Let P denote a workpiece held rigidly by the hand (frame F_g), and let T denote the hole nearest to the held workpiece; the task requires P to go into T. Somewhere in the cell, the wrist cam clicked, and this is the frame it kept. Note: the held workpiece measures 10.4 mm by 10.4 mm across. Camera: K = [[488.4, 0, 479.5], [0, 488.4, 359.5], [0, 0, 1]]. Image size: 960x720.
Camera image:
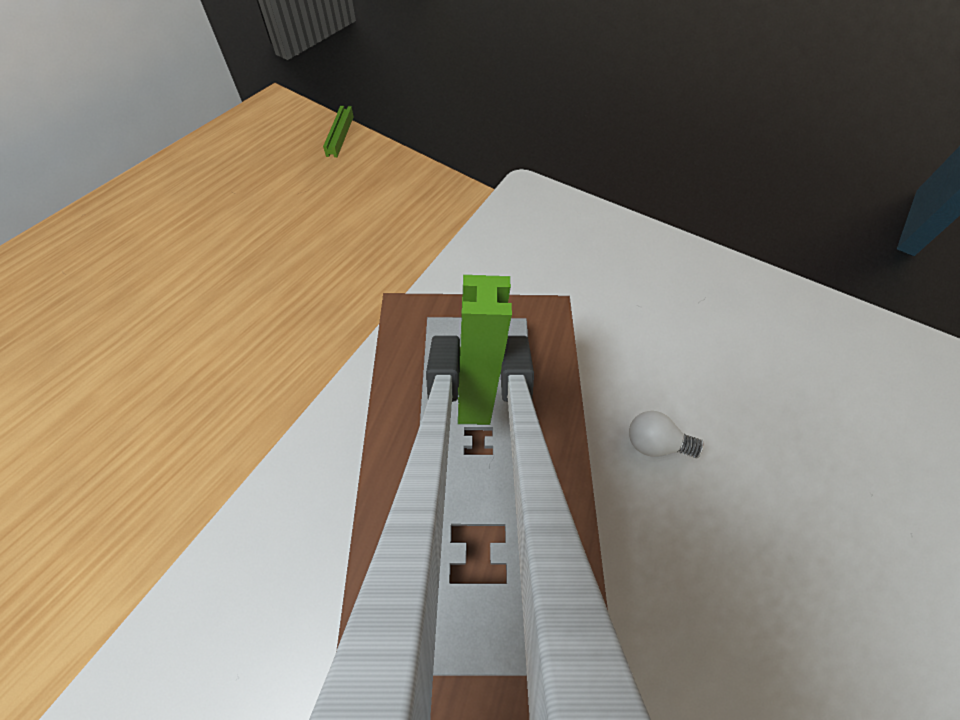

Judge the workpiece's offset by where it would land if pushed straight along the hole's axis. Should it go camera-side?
No.
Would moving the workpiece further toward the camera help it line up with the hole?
No
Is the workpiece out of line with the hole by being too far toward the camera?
Yes
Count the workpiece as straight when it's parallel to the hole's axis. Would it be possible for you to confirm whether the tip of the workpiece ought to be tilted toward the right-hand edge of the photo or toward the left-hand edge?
It ought to be tilted toward the right-hand edge.
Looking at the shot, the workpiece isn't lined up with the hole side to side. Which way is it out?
Left
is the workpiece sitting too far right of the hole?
no
